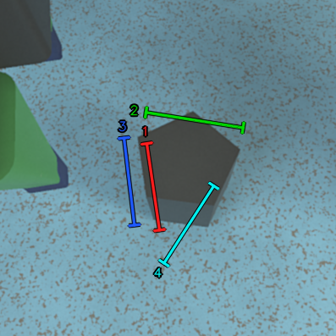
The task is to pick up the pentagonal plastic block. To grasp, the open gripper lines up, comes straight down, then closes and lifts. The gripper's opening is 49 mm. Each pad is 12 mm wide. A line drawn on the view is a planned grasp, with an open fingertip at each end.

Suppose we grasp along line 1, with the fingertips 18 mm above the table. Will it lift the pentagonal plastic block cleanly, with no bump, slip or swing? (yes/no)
yes
